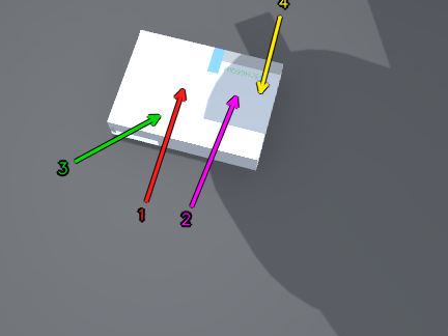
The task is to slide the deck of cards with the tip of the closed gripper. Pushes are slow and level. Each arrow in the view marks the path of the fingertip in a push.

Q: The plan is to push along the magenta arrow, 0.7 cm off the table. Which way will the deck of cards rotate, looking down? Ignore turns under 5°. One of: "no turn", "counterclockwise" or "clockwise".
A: counterclockwise
